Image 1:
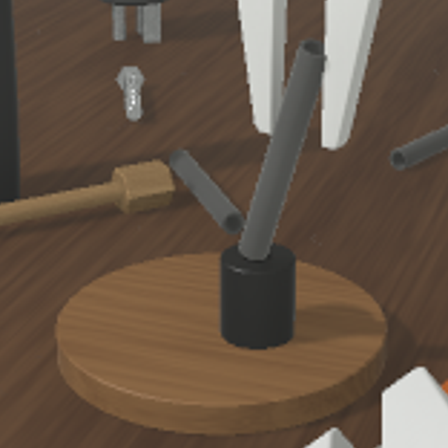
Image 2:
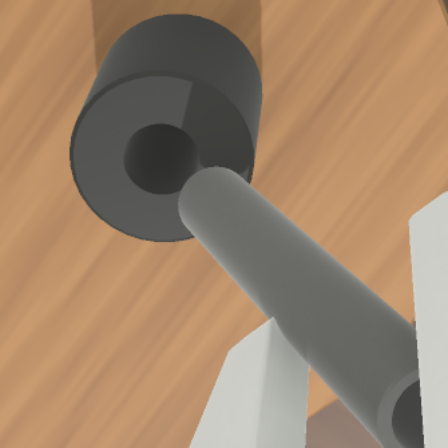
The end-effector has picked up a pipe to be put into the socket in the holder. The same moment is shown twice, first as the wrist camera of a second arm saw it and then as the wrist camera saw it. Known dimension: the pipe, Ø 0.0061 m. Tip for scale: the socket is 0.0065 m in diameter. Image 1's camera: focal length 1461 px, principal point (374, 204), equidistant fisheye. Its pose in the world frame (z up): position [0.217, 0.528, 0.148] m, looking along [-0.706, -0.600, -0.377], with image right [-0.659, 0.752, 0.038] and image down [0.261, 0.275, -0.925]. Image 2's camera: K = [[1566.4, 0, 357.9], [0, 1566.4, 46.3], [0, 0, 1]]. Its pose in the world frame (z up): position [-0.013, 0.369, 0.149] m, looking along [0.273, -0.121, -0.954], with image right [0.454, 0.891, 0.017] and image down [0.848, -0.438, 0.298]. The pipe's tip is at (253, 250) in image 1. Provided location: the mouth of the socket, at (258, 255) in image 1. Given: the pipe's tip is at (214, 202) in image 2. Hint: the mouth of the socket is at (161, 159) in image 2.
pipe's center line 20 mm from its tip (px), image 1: (277, 171)
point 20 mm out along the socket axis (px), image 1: (258, 164)
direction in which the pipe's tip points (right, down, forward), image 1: [-0.28, 0.77, 0.57]
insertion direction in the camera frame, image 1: [-0.04, 0.93, 0.38]
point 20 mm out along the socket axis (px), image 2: (133, 260)
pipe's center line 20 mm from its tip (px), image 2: (281, 269)
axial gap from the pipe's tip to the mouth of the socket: 3.5 mm
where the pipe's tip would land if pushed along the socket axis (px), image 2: (217, 186)
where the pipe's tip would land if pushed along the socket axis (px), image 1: (253, 266)
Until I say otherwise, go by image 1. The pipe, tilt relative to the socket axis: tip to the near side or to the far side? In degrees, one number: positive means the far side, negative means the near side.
15
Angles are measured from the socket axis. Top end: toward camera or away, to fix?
away
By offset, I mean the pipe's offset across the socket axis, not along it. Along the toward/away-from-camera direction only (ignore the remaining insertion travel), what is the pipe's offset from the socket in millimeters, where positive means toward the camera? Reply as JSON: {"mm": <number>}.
{"mm": 5.2}
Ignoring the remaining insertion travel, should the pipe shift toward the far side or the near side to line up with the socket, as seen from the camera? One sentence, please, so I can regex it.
It should shift toward the far side.
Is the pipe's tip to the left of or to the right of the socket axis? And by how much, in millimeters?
1.0 mm left
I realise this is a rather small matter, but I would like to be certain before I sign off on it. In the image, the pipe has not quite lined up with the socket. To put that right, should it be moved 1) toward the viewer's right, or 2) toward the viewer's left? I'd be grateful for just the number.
1
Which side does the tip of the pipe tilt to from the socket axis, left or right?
left
